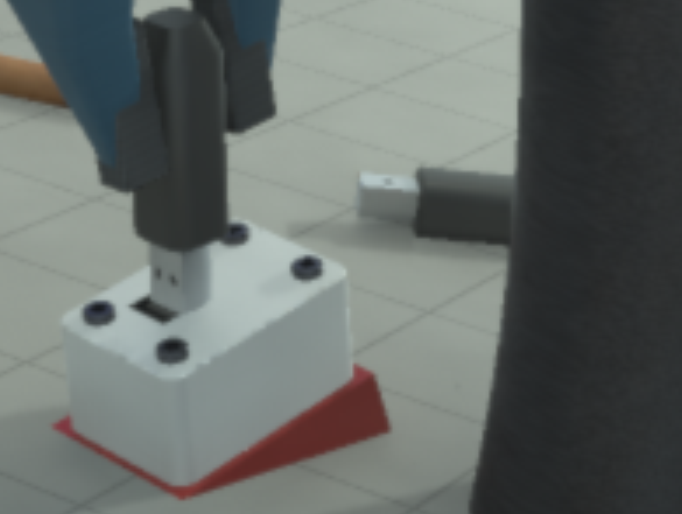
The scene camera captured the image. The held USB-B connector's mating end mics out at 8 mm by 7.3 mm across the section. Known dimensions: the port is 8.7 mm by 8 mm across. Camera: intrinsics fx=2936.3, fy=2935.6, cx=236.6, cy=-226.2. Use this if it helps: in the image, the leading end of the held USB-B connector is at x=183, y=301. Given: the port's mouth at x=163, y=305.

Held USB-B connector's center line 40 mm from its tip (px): x=176, y=71
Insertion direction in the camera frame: [0.07, 0.92, 0.38]
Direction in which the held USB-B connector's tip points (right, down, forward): [0.03, 0.96, 0.27]
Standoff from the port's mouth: 3.5 mm
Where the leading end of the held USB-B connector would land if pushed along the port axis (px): x=185, y=320
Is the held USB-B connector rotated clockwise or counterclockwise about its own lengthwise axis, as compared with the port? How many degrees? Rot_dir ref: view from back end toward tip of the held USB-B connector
Can't tell exactly from this view: probably between 22° clockwise and 9° counterclockwise. A closer look or another angle would help.
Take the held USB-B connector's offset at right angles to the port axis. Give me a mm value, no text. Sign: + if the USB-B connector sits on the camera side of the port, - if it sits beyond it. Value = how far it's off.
5.2
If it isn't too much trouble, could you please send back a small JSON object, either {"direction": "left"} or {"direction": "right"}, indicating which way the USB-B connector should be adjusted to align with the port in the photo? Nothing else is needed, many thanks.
{"direction": "left"}
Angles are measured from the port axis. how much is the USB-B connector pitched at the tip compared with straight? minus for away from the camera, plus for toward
+7°
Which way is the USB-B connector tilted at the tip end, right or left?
Left
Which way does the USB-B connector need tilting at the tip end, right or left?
Right
